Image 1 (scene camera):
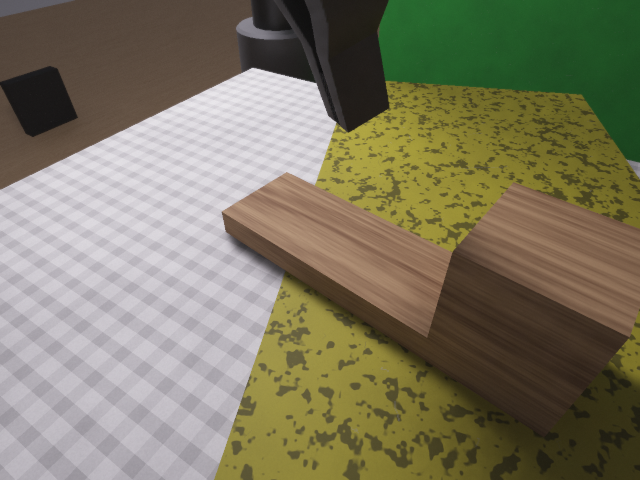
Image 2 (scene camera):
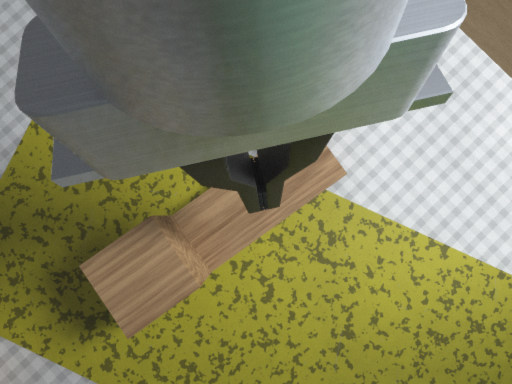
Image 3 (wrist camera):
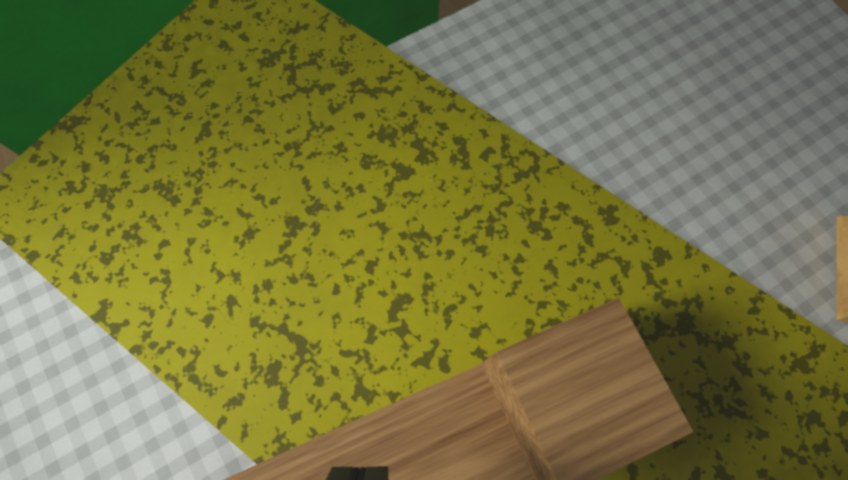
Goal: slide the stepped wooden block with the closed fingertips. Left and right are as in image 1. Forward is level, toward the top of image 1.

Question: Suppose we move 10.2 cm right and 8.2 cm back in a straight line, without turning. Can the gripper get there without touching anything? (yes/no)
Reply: yes
